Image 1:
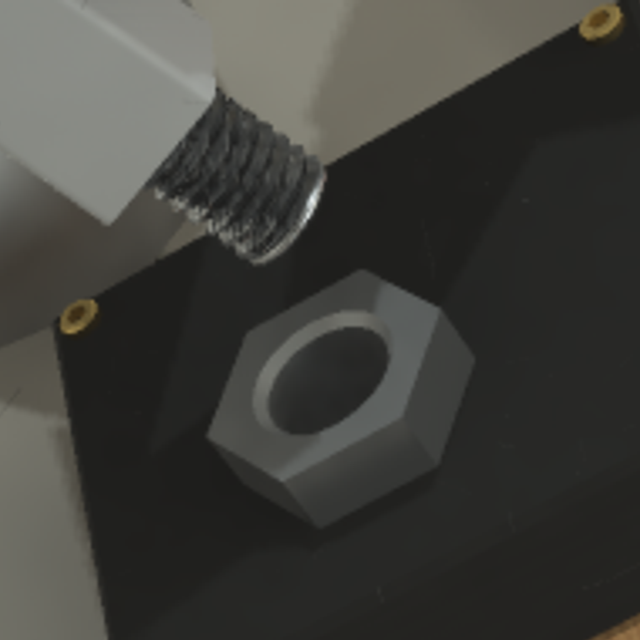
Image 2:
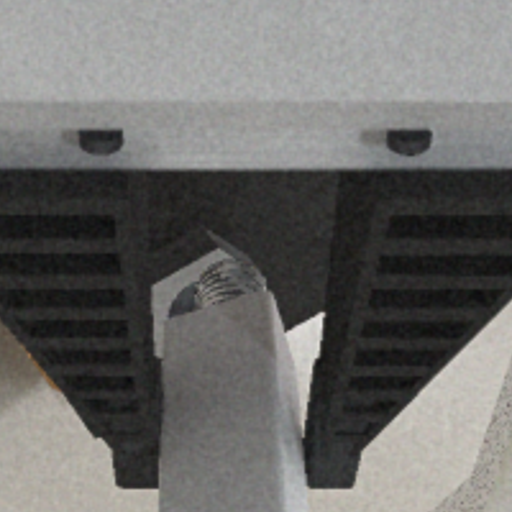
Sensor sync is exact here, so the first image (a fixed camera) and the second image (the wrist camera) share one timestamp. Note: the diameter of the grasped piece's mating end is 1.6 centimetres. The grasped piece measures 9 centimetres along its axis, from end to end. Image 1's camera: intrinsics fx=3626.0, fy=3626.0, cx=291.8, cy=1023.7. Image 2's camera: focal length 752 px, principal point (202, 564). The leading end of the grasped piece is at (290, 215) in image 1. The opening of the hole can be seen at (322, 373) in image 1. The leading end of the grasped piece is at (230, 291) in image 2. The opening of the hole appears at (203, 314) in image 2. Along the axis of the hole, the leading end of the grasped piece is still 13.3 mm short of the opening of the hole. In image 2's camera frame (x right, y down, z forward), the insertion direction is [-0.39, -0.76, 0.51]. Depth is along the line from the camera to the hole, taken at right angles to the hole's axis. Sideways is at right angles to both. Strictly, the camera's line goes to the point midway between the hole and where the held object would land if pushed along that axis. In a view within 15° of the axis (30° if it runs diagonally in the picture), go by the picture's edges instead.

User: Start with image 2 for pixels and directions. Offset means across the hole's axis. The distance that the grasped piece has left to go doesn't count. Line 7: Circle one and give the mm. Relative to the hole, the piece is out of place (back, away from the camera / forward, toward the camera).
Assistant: Forward, toward the camera, 13 mm
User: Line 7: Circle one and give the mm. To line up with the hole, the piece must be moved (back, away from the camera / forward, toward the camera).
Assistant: Back, away from the camera, 13 mm
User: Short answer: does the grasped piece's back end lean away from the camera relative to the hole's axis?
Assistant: no
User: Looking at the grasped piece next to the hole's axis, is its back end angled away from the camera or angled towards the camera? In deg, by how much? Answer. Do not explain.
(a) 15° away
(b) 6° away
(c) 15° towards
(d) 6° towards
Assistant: c
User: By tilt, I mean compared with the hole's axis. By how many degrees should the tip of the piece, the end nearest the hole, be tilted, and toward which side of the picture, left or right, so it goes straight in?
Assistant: 19° to the left
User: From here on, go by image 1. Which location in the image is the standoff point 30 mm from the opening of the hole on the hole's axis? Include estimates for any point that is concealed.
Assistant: (204, 215)
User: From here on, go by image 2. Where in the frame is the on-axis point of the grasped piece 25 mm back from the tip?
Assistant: (232, 363)
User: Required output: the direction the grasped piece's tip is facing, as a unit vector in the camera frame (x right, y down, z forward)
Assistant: [0.01, -0.79, 0.61]
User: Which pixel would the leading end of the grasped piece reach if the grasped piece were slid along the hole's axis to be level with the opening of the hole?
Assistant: (206, 257)
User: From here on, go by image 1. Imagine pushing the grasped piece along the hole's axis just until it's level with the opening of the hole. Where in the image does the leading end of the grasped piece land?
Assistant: (339, 283)
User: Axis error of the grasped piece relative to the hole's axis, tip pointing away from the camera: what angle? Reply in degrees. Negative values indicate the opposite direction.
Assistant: -16
